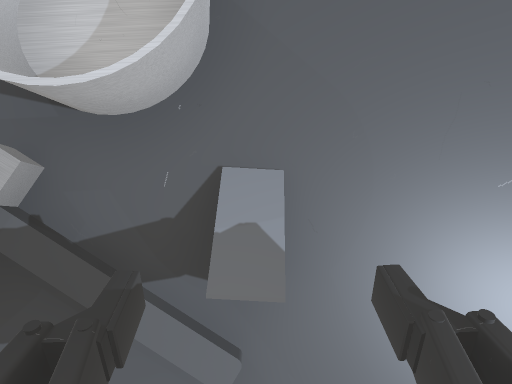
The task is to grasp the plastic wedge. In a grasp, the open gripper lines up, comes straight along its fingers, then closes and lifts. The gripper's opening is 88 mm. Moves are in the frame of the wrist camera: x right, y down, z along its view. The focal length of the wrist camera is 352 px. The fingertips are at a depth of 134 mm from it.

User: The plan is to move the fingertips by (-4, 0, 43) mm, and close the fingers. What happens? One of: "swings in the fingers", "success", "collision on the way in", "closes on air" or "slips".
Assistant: success
